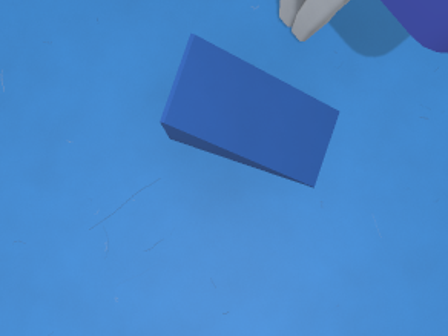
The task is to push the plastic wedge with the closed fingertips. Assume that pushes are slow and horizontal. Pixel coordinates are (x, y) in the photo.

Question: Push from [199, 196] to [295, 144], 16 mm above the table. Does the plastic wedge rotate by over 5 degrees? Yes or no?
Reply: Yes
